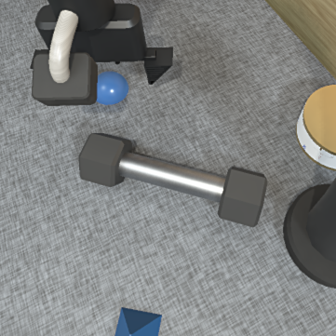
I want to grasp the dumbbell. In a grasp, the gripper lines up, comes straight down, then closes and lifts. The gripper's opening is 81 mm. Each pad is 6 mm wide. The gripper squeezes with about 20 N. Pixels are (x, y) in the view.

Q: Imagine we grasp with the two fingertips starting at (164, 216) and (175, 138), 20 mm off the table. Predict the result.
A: It's held firmly, and lifts cleanly.
